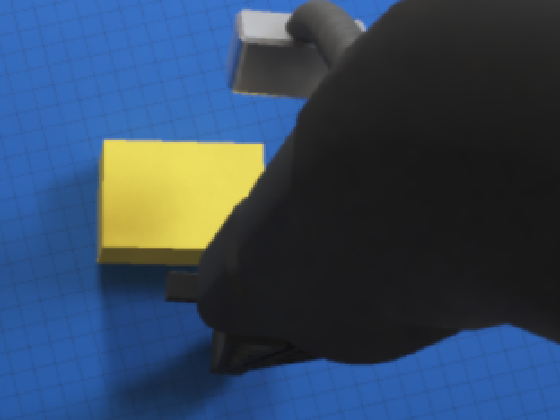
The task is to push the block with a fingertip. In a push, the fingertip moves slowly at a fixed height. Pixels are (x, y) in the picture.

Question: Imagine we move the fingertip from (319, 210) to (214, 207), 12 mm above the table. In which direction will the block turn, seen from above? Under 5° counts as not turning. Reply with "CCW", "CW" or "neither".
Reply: neither
